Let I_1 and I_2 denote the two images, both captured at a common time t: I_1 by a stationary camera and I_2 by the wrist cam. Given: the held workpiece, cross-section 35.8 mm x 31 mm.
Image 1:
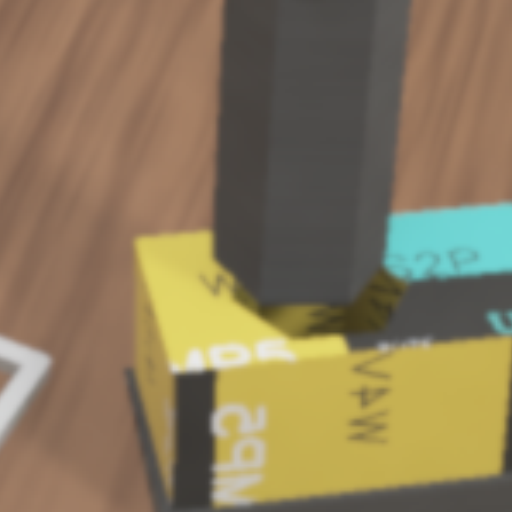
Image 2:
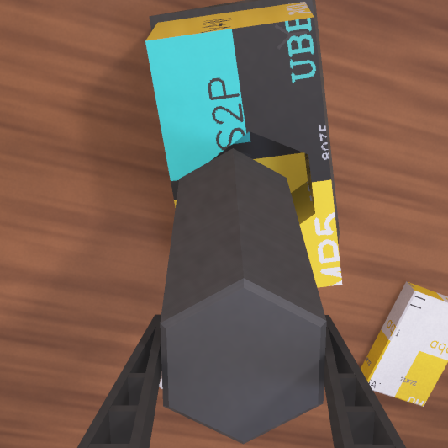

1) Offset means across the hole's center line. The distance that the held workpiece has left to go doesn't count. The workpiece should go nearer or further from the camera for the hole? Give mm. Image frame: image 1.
Nearer, 7 mm.
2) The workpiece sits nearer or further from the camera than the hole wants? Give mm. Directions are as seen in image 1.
Further, 7 mm.
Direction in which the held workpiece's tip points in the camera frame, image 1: [-0.07, 0.82, 0.58]
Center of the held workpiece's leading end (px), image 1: (298, 263)
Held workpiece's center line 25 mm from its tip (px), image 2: (235, 237)
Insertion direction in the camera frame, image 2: [0.00, -0.36, 0.93]
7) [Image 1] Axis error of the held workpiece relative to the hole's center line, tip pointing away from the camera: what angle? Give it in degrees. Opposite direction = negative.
2
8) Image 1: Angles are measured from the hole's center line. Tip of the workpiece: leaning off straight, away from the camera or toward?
Away
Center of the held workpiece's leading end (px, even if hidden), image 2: (233, 206)
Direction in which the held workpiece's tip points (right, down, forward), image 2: [-0.03, -0.33, 0.94]
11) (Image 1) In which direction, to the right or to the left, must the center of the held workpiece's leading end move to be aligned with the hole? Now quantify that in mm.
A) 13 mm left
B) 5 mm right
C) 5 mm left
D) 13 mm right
B
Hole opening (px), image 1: (320, 290)
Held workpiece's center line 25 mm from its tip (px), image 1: (306, 160)
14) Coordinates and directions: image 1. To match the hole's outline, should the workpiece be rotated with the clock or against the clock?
against
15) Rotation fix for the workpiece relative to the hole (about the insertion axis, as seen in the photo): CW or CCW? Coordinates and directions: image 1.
CCW
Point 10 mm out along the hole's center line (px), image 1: (322, 249)
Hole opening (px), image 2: (257, 191)
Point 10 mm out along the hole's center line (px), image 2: (258, 203)
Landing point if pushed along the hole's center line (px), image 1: (298, 270)
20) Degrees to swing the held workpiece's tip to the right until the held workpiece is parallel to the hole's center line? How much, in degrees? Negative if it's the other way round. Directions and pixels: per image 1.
2
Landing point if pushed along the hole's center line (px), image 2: (233, 203)
